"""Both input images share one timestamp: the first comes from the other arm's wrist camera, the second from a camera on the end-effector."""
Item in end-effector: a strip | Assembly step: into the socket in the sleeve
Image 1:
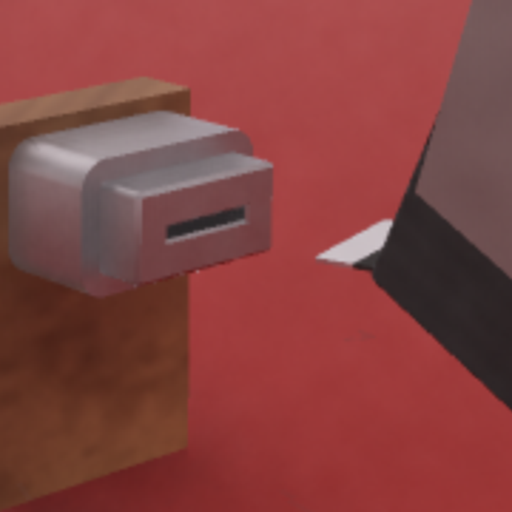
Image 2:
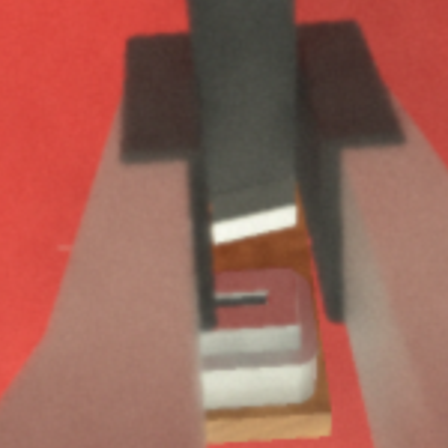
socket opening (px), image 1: (208, 223)
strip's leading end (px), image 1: (350, 240)
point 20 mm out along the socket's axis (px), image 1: (376, 275)
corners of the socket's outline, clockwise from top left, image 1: (169, 227), (246, 207), (246, 220), (169, 240)
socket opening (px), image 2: (227, 300)
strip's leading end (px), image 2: (254, 232)
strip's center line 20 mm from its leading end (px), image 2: (248, 129)
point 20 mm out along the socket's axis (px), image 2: (222, 204)
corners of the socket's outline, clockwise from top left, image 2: (187, 298), (266, 293), (267, 302), (188, 307)
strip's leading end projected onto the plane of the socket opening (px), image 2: (256, 326)
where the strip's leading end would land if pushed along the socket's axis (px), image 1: (182, 190)
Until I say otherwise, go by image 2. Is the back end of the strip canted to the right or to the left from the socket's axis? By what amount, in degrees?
1 deg left
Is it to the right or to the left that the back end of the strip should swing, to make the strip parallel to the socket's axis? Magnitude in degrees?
1 deg right
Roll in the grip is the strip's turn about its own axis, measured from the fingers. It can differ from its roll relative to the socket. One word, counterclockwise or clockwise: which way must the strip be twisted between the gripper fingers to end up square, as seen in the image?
clockwise
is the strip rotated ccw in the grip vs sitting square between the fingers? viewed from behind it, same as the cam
yes
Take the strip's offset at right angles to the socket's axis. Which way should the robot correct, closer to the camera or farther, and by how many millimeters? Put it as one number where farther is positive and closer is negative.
+3 mm
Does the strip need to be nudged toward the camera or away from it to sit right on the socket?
Away from it
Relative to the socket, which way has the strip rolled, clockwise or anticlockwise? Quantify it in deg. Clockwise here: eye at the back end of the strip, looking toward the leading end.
9 deg anticlockwise
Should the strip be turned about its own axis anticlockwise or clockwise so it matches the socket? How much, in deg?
9 deg clockwise
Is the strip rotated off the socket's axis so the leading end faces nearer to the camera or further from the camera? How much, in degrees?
5 deg further
